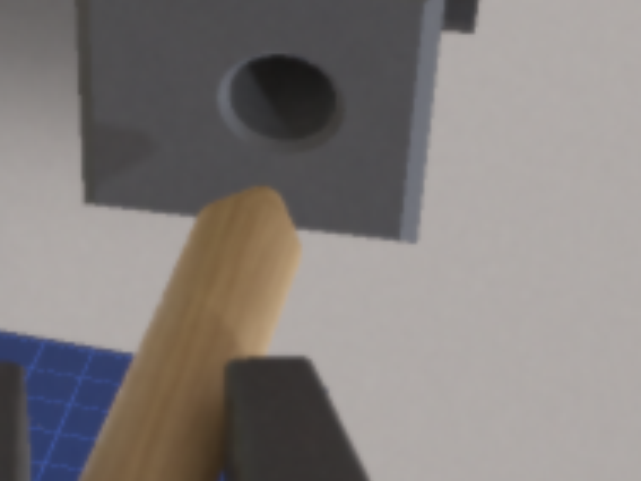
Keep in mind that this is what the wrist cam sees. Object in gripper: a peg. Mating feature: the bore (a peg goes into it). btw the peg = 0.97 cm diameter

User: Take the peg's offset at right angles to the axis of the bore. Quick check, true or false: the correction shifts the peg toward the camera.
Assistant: True
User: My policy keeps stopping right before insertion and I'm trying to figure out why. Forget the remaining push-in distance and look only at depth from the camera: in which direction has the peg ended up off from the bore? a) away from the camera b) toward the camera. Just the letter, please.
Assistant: a
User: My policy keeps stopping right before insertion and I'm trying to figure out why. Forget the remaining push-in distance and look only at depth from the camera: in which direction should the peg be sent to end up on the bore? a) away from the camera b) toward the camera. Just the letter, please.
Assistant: b
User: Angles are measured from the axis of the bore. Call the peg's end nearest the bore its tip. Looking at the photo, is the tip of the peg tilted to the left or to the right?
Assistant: To the right.
